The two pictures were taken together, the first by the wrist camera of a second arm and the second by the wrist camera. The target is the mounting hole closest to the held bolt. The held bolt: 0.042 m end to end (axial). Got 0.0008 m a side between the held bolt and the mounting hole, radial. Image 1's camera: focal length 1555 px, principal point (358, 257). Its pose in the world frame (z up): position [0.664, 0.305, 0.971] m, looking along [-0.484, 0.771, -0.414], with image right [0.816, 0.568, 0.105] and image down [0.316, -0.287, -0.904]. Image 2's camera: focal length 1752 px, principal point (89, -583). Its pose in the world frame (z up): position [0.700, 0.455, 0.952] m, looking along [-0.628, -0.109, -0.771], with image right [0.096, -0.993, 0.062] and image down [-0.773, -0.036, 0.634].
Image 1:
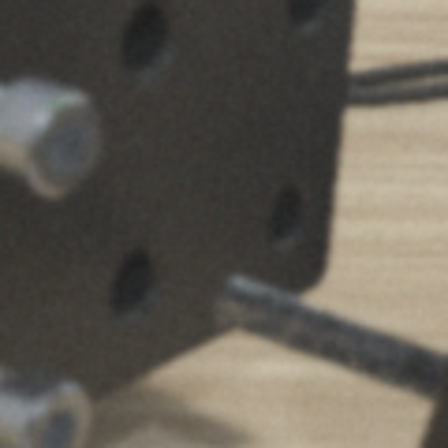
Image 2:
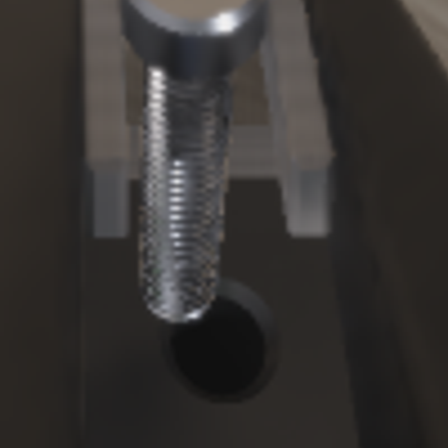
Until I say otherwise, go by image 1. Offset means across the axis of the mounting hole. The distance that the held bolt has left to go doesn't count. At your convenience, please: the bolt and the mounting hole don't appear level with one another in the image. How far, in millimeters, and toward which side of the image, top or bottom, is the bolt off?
Toward the top, 2.3 mm
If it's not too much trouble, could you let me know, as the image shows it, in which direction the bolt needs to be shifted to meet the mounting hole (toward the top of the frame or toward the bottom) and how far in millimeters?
Toward the bottom of the frame, 2.3 mm
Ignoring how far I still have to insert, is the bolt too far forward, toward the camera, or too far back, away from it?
It's too far back.
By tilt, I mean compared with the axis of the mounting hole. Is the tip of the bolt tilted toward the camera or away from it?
toward
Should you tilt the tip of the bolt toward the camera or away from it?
away
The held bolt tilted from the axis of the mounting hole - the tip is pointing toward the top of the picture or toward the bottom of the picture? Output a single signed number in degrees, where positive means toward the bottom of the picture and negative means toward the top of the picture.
+3
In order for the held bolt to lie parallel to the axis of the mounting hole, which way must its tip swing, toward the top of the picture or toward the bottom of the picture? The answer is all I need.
Up
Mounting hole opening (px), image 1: (138, 284)
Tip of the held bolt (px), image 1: (227, 299)
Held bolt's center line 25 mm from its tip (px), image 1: (421, 371)
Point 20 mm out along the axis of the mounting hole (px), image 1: (277, 344)
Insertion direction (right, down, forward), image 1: [-0.82, -0.32, 0.48]
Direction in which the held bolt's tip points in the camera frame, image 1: [-0.87, -0.29, 0.40]
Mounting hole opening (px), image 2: (220, 339)
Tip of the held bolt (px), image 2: (177, 283)
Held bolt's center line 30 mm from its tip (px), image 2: (189, 65)
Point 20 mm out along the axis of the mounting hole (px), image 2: (260, 215)
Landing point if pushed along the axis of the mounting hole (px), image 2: (162, 338)
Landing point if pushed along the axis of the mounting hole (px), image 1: (165, 273)
